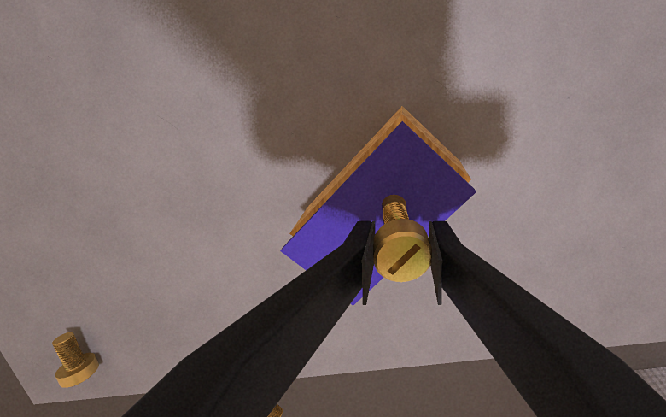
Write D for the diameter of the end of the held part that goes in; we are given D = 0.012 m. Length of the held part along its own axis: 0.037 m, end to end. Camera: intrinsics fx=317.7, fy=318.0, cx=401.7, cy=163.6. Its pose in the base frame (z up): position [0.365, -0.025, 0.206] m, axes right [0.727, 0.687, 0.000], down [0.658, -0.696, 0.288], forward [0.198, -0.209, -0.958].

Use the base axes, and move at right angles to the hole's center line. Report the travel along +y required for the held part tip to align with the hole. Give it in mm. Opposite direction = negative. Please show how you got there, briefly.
Move right ≈ -0.4 mm, along [0.77, 0.64, 0.00]
Move farther from the camera ≈ 1.1 mm, along [0.64, -0.77, 0.00]
y: -0.4 × 0.64 + 1.1 × -0.77 = -1.1 mm
Answer: -1.1

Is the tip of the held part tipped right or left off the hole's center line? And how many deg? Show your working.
Tip at [394, 211]
30 mm back along its center line: [401, 248]
If it were straight, that would be at [392, 244]
The difference has a component of 9.1 px right
At about 2.53 px/mm, that's 9.1 / 2.53 = 3.6 mm
Its back end leans asin(3.6 / 30) = 7° that way, so its tip points left
Answer: Left, 7 degrees

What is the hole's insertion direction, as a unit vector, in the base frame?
[0.00, 0.00, -1.00]

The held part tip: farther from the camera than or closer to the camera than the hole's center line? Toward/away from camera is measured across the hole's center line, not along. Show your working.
Tip at [394, 211], hole at [394, 206]
Gap along the axis ≈ 8.8 mm
Pushed straight in, it lands at [394, 204]
Its miss has a component of 2.0 px closer to the camera
Scale that way ≈ 1.8 px/mm
Offset = 2.0 / 1.8 = 1.1 mm
Answer: Closer

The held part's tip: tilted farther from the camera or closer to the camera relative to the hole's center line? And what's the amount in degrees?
Closer, 3 degrees

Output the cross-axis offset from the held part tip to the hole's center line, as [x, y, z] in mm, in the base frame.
[0.4, -1.1, 0.0]

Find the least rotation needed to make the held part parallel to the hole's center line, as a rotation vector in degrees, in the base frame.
[2, -7, 0]

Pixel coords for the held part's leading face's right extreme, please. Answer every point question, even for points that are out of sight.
[406, 211]

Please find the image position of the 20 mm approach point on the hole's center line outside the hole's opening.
[393, 224]

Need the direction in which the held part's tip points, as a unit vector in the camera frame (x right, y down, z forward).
[-0.12, -0.34, 0.93]
